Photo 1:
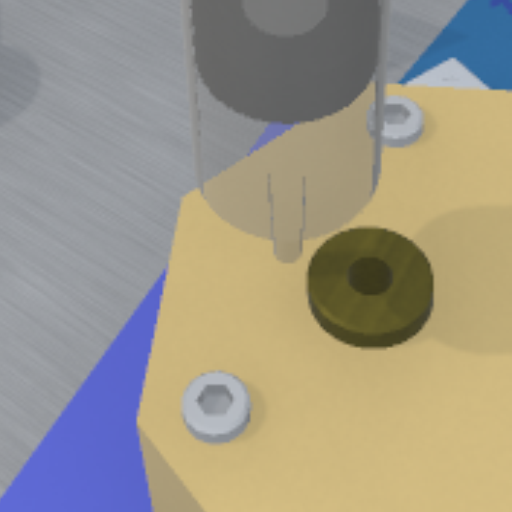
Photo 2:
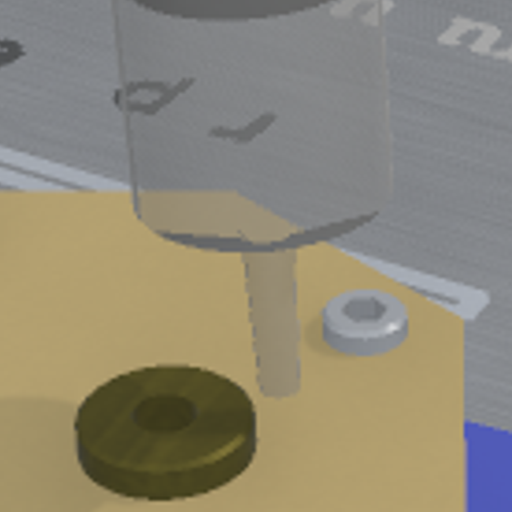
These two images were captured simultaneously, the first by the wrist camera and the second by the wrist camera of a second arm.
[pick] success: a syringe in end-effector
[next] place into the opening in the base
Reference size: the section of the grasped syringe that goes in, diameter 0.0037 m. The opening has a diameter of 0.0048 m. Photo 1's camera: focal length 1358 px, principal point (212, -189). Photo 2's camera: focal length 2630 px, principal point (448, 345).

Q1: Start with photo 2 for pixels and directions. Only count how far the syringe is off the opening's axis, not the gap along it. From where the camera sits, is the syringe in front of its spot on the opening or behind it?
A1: in front
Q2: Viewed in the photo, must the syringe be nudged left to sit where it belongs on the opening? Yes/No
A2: Yes
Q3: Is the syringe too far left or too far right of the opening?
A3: right
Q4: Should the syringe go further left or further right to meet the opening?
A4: left
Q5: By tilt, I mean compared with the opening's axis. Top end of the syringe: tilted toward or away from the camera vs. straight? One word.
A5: away
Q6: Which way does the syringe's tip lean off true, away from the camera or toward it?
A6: Toward
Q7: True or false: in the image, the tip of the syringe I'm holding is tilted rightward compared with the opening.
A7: True
